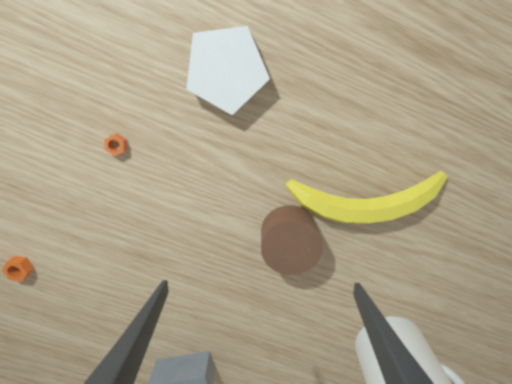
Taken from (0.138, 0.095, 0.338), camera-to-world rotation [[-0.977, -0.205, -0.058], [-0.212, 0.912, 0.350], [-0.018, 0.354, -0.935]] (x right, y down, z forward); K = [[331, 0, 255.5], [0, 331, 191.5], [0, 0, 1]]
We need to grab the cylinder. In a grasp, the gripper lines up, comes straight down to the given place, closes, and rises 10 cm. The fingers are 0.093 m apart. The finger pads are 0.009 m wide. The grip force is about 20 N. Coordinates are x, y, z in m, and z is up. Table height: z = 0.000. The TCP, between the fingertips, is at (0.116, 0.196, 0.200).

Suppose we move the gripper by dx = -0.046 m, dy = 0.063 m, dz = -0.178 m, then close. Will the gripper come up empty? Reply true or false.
false

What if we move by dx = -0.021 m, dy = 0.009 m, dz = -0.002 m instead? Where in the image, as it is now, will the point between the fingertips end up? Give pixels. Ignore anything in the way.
(295, 307)

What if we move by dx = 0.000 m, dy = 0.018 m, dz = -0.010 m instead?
(253, 301)

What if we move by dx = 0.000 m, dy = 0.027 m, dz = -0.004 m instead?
(249, 322)

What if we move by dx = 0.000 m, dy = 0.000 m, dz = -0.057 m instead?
(260, 233)

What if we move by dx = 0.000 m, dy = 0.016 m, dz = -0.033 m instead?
(255, 275)

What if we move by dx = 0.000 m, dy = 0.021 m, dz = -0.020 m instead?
(252, 295)

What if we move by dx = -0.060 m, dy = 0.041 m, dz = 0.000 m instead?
(349, 367)

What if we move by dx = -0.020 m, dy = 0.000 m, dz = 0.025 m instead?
(305, 332)
